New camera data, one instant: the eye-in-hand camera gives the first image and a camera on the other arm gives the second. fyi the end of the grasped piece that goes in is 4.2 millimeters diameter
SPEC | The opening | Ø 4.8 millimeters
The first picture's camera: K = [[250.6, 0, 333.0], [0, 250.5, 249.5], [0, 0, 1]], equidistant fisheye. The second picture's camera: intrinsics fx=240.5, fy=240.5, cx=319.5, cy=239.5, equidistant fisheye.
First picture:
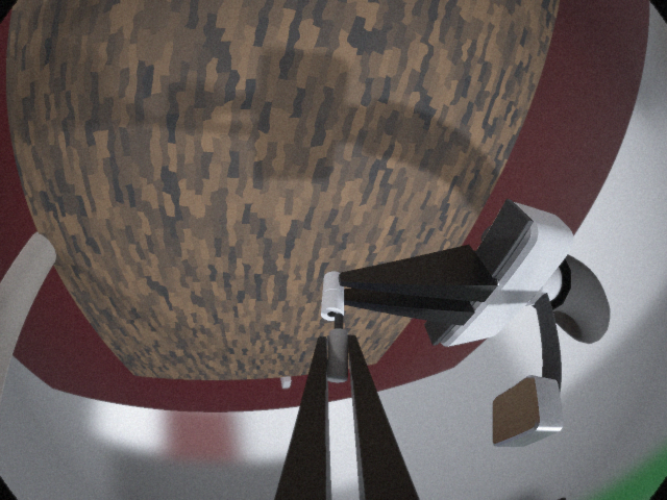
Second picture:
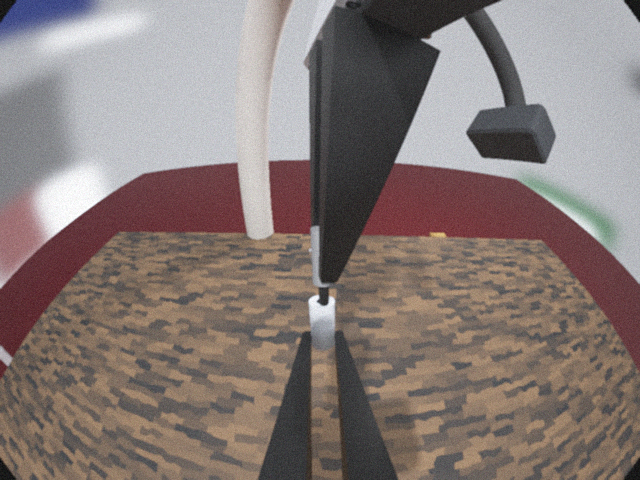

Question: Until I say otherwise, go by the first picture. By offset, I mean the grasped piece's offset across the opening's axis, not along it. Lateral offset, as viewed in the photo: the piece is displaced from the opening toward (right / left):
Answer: Right
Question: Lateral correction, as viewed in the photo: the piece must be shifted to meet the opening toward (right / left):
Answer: Left
